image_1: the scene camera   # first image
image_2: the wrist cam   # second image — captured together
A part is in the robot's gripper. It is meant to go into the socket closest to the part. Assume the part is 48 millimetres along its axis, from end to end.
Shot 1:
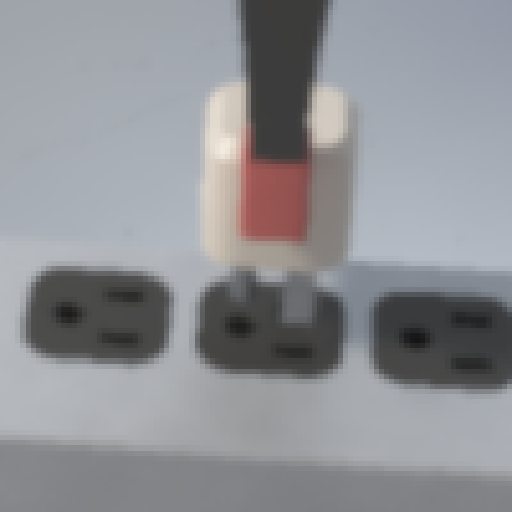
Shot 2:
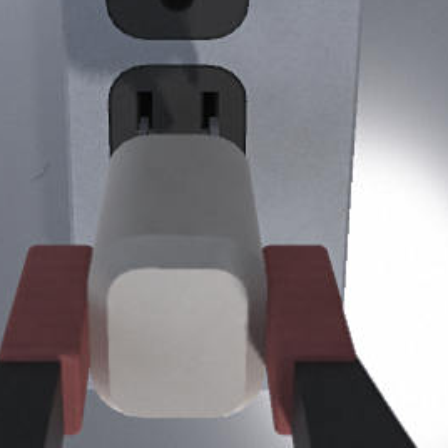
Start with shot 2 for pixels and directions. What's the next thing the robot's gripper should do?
It's lined up and straight, so guide it straight in.
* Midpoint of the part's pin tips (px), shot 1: (272, 297)
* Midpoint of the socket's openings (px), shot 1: (270, 327)
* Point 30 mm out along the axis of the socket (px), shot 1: (277, 216)
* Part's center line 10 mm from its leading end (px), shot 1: (274, 260)
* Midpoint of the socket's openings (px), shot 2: (177, 134)
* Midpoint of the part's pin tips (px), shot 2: (179, 156)
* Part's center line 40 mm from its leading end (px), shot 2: (177, 303)
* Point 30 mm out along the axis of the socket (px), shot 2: (176, 224)
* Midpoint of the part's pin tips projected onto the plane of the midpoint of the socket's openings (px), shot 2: (179, 134)
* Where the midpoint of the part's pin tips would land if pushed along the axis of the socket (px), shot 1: (270, 328)
